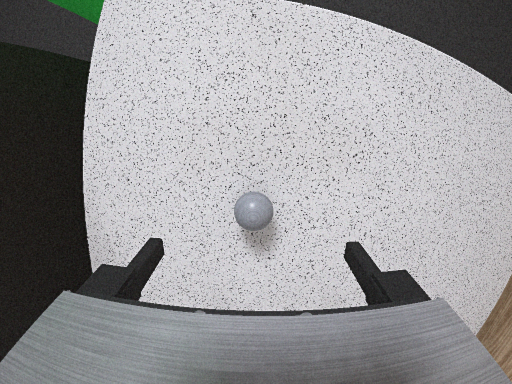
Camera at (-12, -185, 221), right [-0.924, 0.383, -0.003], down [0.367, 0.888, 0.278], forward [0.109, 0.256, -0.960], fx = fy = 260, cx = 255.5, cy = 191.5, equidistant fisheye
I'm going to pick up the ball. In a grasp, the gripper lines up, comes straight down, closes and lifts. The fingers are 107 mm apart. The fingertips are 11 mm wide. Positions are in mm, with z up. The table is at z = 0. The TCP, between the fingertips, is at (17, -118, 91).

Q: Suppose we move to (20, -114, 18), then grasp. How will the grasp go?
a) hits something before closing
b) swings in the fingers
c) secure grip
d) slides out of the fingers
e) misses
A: c

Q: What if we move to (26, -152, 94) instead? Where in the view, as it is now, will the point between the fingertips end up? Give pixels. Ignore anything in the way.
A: (212, 207)

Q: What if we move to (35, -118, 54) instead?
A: (231, 233)

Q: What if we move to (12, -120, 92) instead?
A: (260, 246)

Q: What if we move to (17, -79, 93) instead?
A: (278, 301)

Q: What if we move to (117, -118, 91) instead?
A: (121, 292)

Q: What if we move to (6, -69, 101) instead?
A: (301, 314)

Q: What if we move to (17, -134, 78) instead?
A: (244, 219)

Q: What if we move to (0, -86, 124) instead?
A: (308, 319)
